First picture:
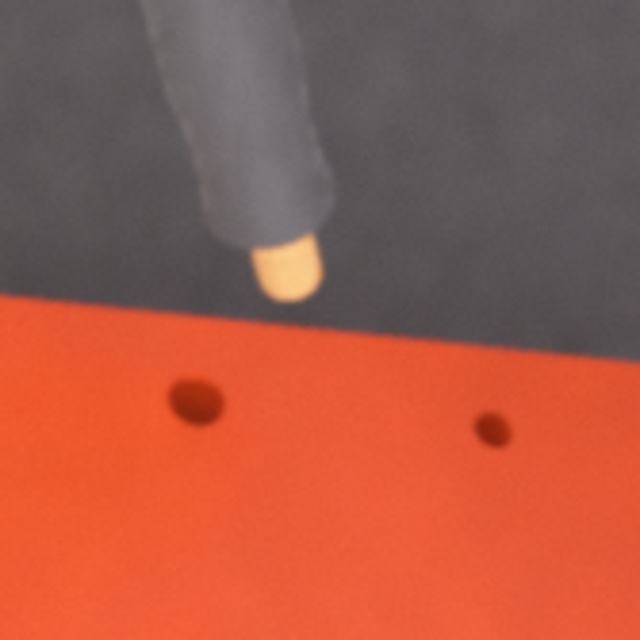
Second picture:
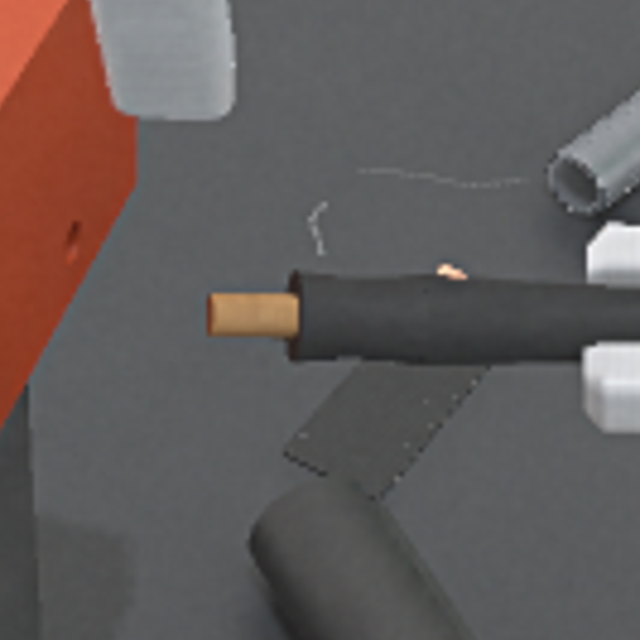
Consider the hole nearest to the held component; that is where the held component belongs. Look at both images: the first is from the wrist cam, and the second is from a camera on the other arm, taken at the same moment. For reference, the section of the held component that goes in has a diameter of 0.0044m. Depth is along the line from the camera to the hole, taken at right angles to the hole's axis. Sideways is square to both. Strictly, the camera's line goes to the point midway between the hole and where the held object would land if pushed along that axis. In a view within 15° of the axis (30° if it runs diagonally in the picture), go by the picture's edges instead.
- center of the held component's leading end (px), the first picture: [291, 276]
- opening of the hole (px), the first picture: [196, 400]
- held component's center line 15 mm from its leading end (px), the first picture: [251, 137]
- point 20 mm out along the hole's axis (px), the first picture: [264, 259]
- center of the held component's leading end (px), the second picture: [209, 314]
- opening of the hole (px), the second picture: [72, 243]
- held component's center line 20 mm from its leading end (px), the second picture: [405, 319]
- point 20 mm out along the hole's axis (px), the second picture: [262, 290]
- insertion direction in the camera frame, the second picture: [-0.96, -0.24, 0.14]
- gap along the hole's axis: 15.7 mm
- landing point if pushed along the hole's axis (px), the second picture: [60, 277]
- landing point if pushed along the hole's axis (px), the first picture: [236, 384]
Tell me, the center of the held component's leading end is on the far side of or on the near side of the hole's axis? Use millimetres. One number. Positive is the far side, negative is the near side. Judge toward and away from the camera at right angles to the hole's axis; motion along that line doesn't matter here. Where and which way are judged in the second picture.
-1.0
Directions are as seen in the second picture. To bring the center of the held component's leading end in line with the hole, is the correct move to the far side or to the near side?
far side
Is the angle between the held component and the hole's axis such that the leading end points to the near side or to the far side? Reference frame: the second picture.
near side
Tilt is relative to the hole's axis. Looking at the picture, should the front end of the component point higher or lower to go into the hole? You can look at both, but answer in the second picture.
higher
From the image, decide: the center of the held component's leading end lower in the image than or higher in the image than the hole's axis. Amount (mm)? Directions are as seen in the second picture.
3.6 mm lower
